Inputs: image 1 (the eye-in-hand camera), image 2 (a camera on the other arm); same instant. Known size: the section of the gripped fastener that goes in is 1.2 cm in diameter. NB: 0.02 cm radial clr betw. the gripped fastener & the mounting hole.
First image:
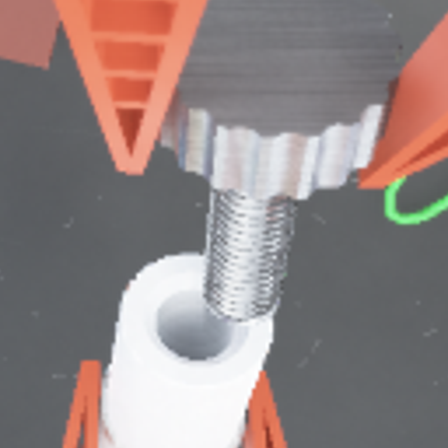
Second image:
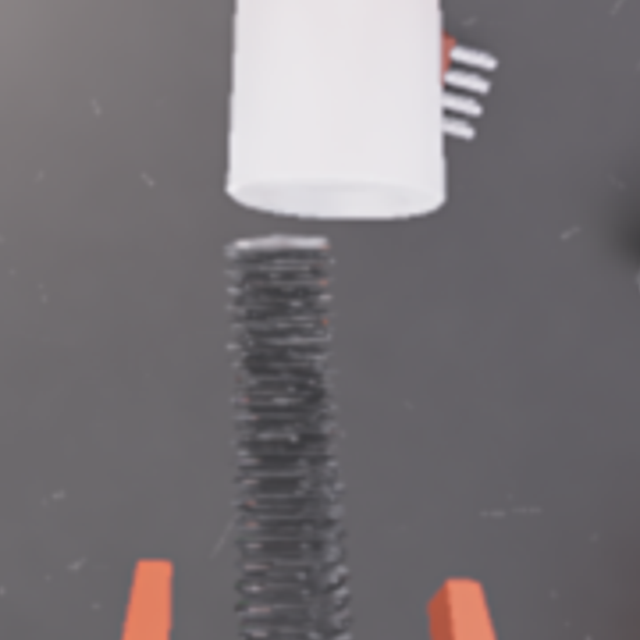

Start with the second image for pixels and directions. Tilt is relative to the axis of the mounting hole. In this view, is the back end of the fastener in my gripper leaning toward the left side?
No
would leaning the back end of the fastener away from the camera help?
no
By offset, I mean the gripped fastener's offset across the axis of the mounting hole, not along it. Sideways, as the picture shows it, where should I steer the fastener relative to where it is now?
Further right
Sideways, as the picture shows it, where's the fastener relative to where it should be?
Too far left
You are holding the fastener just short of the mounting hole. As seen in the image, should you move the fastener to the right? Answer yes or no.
Yes
